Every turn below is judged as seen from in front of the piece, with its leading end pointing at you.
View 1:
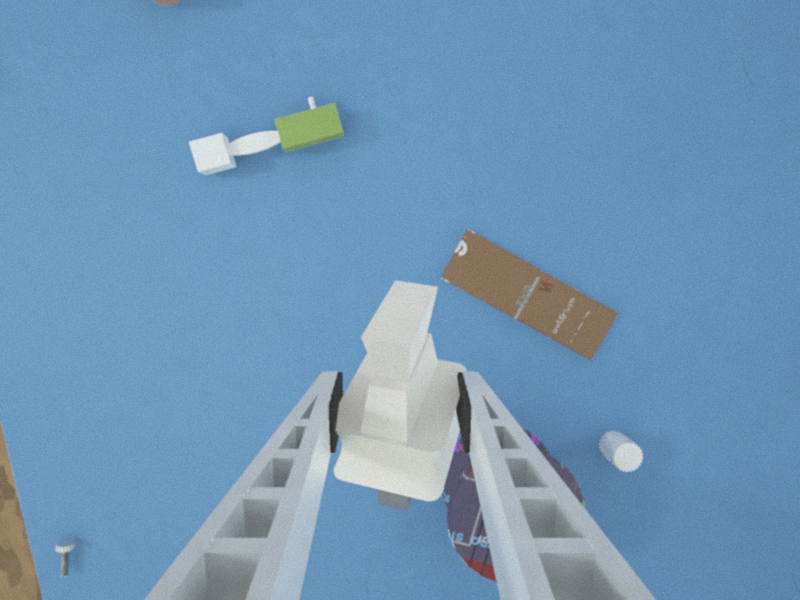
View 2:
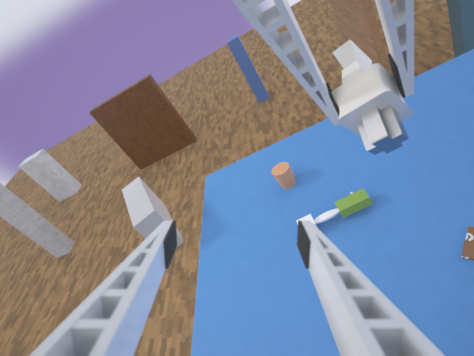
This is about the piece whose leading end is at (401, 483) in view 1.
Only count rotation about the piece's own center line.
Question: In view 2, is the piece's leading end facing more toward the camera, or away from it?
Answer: Toward
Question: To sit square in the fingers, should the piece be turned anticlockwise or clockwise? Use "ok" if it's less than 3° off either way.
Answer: Clockwise
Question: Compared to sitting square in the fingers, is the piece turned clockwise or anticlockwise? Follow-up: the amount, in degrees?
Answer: Anticlockwise, 16°
